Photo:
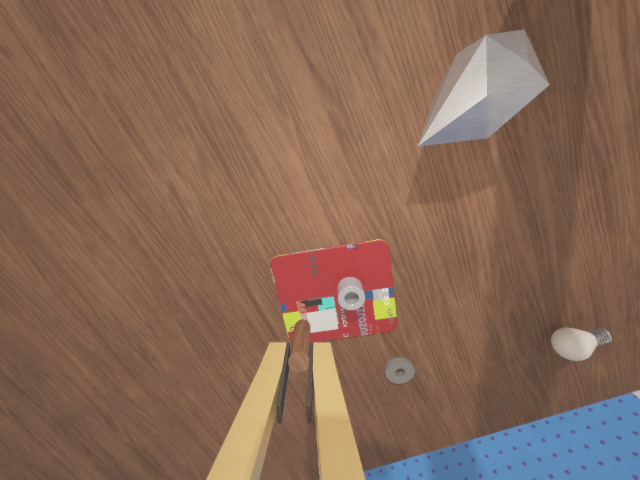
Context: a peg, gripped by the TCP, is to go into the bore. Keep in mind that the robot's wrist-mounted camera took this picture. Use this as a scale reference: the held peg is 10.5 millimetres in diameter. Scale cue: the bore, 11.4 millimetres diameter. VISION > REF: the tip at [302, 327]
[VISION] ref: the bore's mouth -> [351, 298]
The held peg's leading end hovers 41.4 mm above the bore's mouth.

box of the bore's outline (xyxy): [344, 292, 358, 305]
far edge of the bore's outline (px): [351, 305]
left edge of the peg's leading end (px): [294, 327]
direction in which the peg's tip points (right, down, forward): [-0.03, -0.05, 1.00]
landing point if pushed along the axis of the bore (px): [306, 294]
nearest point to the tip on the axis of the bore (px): [357, 331]
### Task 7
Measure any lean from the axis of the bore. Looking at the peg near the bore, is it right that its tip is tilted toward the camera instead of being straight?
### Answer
No
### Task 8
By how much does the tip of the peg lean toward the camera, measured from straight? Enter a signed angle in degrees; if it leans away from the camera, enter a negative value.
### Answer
-16°
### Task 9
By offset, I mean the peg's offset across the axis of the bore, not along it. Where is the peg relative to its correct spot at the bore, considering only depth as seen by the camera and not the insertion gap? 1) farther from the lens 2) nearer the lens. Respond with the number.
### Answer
2
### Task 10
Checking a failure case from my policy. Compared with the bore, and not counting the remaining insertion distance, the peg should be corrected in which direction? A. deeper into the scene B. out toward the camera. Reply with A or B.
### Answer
A
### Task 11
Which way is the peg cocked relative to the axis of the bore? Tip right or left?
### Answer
left
